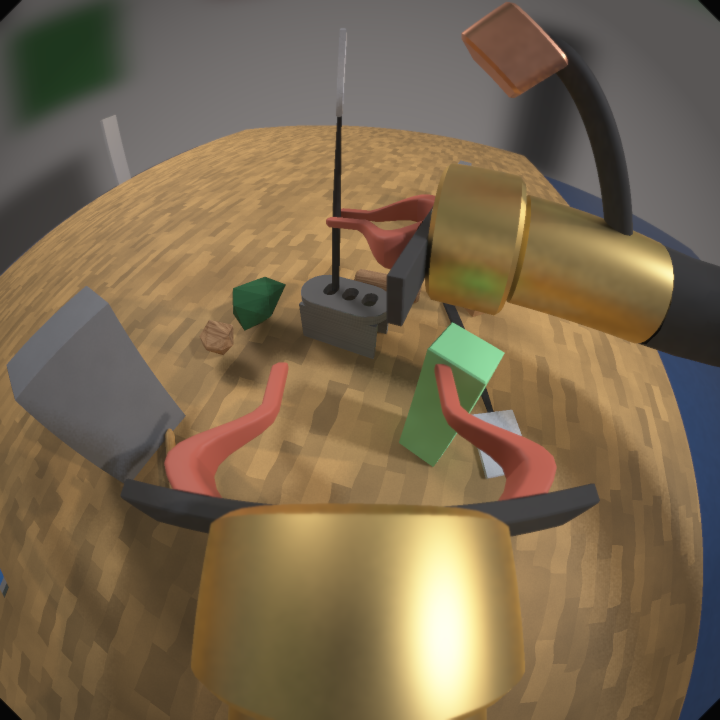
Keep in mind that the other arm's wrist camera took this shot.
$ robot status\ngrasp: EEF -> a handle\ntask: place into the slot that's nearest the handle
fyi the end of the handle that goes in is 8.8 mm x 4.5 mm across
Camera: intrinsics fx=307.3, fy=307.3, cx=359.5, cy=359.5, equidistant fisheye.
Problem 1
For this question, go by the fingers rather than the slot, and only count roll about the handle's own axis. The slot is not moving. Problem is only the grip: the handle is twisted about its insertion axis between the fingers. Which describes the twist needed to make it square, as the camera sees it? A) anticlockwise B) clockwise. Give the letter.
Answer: B

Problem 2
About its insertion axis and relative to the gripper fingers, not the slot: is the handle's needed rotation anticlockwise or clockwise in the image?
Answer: clockwise

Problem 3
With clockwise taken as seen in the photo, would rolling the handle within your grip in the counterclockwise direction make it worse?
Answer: Yes

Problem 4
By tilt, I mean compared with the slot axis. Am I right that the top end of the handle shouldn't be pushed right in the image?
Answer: Yes

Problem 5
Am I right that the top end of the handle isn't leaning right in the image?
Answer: No

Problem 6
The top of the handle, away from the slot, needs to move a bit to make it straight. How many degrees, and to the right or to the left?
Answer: 2° to the left

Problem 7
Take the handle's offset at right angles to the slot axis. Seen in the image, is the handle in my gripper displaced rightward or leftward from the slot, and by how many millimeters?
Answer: Rightward, 2.5 mm

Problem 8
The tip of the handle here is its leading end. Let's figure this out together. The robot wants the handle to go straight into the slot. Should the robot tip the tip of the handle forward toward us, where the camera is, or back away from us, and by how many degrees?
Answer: Forward toward us, 2 degrees.

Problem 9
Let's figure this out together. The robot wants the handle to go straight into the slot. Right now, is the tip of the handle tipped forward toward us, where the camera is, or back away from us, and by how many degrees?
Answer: Back away from us, 2 degrees.

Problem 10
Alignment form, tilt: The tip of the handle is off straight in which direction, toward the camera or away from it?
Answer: The tip is off straight by 2° away from the camera.

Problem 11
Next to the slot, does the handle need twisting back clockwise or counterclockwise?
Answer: clockwise

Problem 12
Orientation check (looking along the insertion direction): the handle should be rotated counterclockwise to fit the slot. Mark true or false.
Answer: False

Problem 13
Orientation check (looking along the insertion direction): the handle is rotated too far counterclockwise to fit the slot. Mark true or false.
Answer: True
